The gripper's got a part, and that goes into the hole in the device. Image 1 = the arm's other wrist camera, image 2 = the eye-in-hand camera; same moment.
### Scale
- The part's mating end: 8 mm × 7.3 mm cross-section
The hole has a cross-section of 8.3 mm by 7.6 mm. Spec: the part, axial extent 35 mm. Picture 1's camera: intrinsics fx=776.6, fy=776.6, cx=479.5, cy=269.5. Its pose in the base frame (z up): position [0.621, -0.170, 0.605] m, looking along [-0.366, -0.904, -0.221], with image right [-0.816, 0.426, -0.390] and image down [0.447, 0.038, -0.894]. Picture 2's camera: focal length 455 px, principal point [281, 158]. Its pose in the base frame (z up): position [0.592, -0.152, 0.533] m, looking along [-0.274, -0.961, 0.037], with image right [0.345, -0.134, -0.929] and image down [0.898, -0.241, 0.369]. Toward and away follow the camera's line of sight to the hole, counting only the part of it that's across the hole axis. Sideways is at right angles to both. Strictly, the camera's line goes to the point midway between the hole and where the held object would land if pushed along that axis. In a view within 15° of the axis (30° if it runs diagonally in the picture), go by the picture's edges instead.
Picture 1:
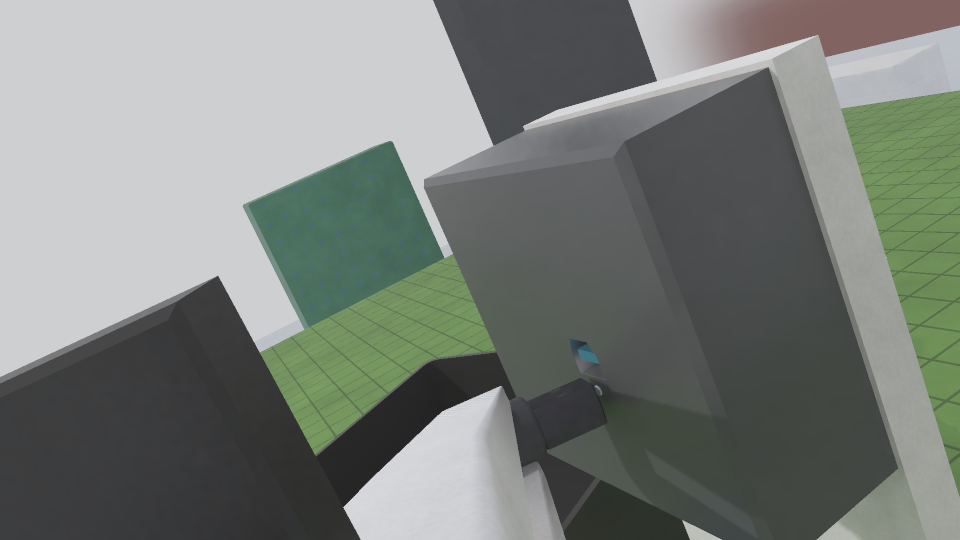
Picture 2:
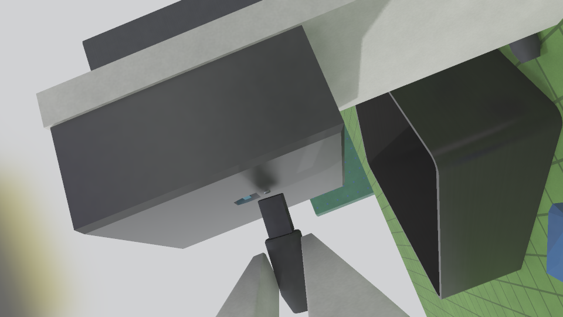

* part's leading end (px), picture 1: [593, 398]
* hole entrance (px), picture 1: [585, 358]
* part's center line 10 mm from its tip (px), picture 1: [543, 420]
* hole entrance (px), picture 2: [247, 199]
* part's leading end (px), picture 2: [270, 196]
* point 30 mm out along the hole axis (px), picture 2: [280, 295]
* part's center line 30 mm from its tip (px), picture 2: [300, 292]
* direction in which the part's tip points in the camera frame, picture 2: [-0.30, -0.95, 0.06]
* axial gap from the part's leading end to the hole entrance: 2.0 mm
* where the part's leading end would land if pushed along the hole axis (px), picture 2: [267, 190]
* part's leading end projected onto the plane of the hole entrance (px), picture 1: [602, 393]
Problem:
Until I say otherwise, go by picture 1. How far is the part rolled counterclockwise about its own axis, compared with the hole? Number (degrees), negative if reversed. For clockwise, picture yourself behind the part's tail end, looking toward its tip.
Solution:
3
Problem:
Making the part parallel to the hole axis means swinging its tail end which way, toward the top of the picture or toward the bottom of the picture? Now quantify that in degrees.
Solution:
down, 9°
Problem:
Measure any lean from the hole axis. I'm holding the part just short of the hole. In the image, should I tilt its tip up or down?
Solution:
Up
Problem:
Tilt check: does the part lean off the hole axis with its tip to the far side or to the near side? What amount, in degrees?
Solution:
near side, 9°
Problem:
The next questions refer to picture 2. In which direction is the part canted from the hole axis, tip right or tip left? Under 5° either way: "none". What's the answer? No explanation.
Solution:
none
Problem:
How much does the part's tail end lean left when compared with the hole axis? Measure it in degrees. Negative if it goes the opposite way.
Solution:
2
